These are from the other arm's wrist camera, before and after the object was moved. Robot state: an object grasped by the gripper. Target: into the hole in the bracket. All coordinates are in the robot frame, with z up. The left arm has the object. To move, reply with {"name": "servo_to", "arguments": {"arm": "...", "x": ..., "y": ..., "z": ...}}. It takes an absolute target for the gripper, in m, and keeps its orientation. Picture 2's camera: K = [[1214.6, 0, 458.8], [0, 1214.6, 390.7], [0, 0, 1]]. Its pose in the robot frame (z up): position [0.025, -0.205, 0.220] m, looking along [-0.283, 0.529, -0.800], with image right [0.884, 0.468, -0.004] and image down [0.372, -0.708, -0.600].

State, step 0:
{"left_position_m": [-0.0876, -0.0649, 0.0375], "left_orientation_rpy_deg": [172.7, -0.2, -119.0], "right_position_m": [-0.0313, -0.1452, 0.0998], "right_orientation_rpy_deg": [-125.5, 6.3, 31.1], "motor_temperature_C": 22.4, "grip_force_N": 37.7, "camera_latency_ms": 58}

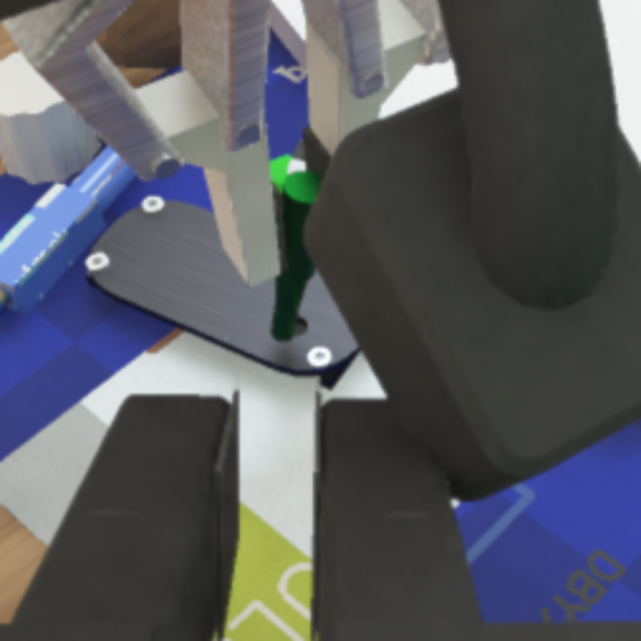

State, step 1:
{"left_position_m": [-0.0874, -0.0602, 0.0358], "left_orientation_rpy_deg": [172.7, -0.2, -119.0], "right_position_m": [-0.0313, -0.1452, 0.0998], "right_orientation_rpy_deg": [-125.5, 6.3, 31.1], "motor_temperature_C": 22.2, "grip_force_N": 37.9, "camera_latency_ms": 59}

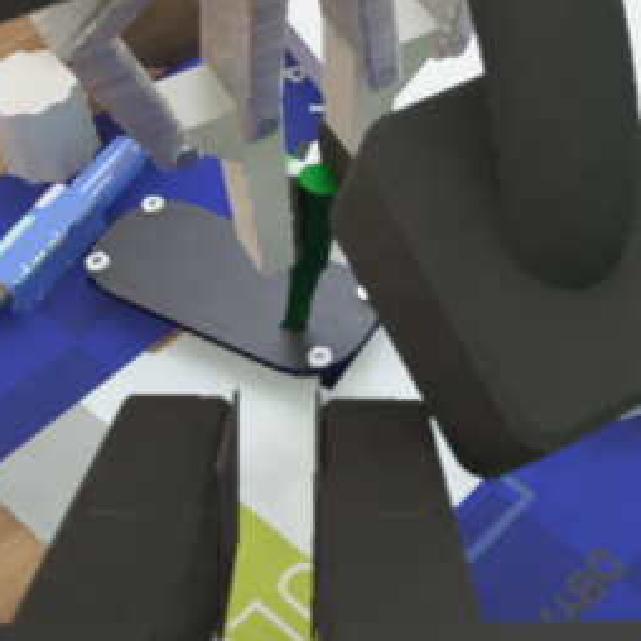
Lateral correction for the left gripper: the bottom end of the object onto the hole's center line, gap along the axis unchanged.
{"name": "servo_to", "arguments": {"arm": "left", "x": -0.0887, "y": -0.0592, "z": 0.0358}}
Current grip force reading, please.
37.9 N
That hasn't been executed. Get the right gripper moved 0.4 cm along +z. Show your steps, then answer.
Now at [-0.0313, -0.1452, 0.0998]
Move by [0.0000, 0.0000, 0.0040]
x: -0.0313 + 0.0000 = -0.0313
y: -0.1452 + 0.0000 = -0.1452
z: 0.0998 + 0.0040 = 0.1038
=> {"name": "servo_to", "arguments": {"arm": "right", "x": -0.0313, "y": -0.1452, "z": 0.1038}}
